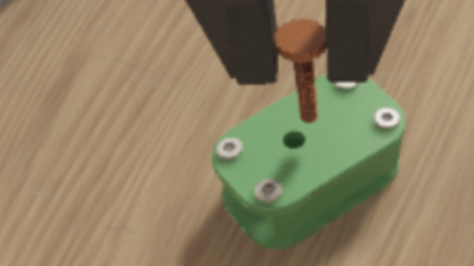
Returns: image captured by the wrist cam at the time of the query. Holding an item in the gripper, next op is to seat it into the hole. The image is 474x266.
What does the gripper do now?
Shift the item 4 mm left and 1 mm towards the camera. Then push it straight in.
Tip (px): (309, 116)
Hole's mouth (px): (294, 139)
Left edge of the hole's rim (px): (282, 140)
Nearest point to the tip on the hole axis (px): (292, 120)
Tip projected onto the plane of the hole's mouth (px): (310, 136)
